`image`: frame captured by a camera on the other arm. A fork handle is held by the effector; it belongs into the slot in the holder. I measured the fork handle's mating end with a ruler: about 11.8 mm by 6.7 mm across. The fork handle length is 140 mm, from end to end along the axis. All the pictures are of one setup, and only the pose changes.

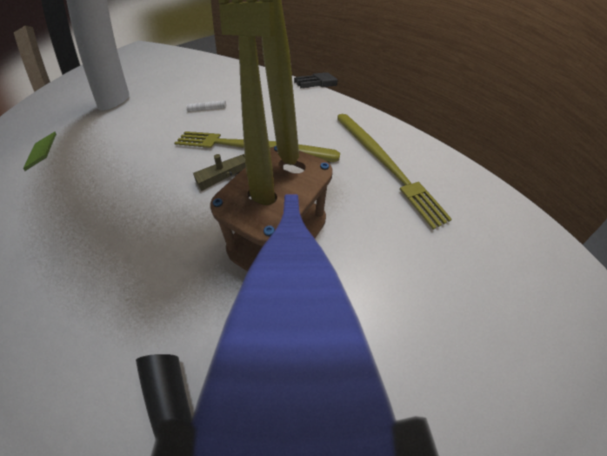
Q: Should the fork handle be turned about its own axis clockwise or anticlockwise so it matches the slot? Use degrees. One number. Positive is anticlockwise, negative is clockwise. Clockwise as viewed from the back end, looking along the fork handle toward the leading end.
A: +16
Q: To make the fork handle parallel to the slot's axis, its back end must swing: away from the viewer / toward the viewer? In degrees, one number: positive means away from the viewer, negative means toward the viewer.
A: -4
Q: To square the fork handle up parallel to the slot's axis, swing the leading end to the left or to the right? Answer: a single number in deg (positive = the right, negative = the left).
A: -5
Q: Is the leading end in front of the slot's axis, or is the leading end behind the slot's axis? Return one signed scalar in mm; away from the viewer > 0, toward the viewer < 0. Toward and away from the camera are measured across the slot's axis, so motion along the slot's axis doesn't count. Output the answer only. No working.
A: -3.9

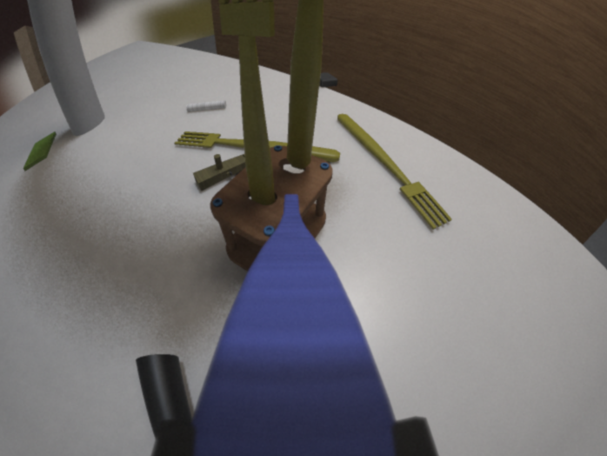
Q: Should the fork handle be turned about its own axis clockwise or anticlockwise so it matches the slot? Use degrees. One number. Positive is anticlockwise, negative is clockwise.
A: -11
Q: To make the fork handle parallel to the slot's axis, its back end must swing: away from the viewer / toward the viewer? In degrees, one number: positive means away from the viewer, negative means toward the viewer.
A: 0
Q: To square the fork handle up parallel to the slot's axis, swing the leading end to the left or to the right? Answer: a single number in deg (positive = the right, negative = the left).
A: +3
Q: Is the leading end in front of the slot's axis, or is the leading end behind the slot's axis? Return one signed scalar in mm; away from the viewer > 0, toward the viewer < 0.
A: -0.8

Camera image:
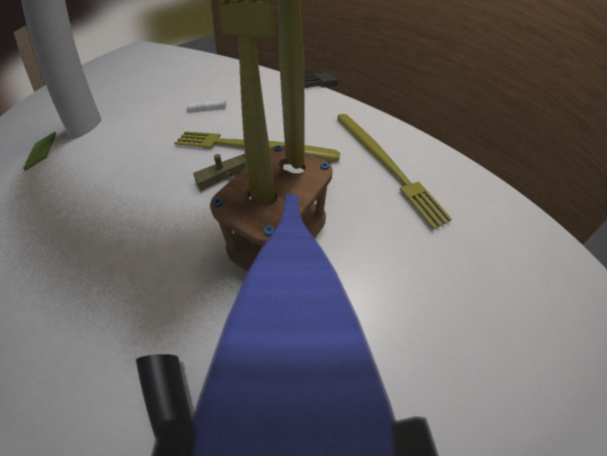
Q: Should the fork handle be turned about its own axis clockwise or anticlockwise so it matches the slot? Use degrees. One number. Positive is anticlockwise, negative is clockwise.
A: +28
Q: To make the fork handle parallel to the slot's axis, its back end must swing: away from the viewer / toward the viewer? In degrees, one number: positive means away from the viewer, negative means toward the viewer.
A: +3
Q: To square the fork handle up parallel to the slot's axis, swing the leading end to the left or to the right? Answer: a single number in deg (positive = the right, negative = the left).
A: -2
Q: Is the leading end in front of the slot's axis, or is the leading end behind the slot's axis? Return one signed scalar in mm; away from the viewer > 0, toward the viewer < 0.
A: -0.7

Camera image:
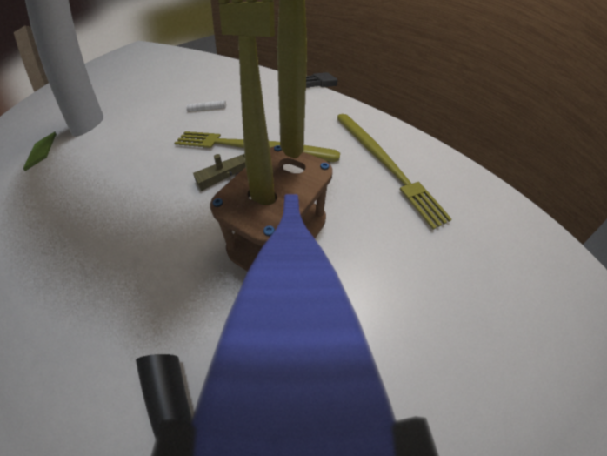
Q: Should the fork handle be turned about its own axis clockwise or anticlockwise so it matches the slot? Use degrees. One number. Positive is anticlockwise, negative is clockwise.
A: 0
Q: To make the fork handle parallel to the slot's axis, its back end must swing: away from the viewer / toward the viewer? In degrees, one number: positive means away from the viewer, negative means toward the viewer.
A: 0
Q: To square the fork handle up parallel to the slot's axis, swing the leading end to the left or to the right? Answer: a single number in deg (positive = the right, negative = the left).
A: 0
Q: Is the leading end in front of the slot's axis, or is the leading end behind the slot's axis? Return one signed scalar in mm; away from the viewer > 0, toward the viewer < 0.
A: 0.0
